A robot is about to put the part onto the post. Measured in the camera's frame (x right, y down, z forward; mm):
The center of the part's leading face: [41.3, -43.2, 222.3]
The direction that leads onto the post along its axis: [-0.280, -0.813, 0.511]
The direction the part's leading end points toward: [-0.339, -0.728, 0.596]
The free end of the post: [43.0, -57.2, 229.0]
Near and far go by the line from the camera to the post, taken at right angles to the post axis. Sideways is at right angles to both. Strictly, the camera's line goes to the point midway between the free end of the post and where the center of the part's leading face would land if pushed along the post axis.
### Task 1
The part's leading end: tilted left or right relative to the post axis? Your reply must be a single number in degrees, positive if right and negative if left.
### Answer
-6.4
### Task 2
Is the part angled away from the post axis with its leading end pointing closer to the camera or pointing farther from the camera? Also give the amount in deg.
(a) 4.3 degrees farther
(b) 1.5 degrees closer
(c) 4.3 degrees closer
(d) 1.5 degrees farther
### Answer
a
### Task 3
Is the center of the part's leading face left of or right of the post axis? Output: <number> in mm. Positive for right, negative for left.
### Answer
-6.1
